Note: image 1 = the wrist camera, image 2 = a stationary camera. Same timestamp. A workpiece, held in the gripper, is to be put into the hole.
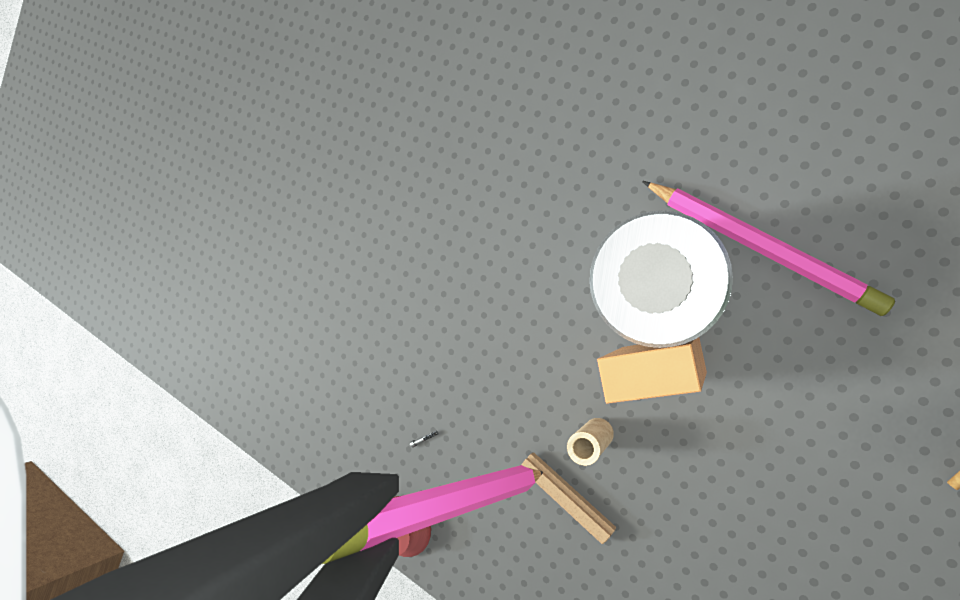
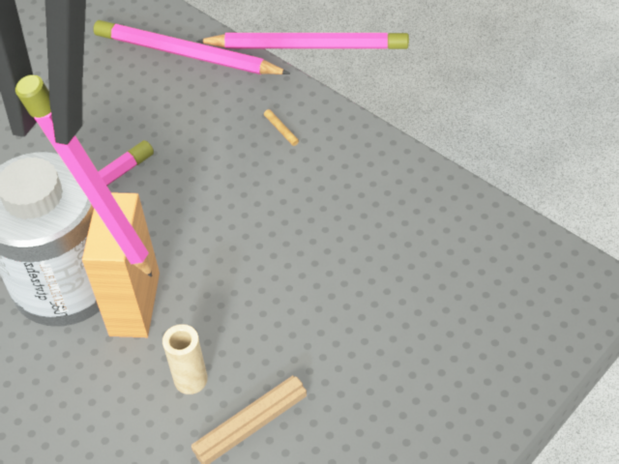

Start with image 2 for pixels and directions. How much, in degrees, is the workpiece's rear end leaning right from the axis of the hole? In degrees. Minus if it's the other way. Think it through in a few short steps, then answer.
Leading end at (151, 276)
50 mm back along its center line: (113, 217)
If it were straight, that would be at (132, 210)
The difference has a component of 20.4 px left
At about 2.36 px/mm, that's 20.4 / 2.36 = 8.6 mm
Its rear end leans asin(8.6 / 50) = 10° that way, so its leading end points right
Final answer: -10

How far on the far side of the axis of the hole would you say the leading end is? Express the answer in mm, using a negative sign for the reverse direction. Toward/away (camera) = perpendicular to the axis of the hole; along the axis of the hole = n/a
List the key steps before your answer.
Image 2: leading end at (151, 276), hole at (180, 339)
Image 1: leading end at (541, 472), hole at (583, 448)
Let g be the gap along the axis, d the offset away from image 2's camera, and s the offset to the right in image 2
s ≈ -5.4 mm
In image 2 it looks 32.0 mm out along the axis: 0.54 g + 0.84 d + 0.01 s = 32.0
In image 1 it looks 20.6 mm out along the axis: 0.33 g - 0.91 d + 0.26 s = 20.6
Solving: g = 62.0 mm, d = -1.7 mm
Final answer: -1.7

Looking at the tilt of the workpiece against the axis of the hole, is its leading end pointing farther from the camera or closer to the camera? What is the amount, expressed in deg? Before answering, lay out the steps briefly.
Leading end at (151, 276)
50 mm back along its center line: (113, 217)
If it were straight, that would be at (132, 210)
The difference has a component of 0.8 px closer to the camera
At about 1.81 px/mm, that's 0.8 / 1.81 = 0.4 mm
Its rear end leans asin(0.4 / 50) = 0° that way
Final answer: 0°

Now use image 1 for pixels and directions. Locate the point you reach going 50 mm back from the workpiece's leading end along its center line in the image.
(490, 488)

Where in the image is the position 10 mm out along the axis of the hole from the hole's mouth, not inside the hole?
(578, 453)

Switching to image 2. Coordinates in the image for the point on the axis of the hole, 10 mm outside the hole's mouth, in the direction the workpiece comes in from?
(177, 329)

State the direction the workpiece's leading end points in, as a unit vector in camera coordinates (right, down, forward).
[0.21, 0.53, 0.82]

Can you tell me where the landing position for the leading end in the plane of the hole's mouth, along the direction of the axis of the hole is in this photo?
(170, 345)

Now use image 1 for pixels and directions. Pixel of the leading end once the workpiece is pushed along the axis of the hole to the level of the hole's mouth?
(575, 441)
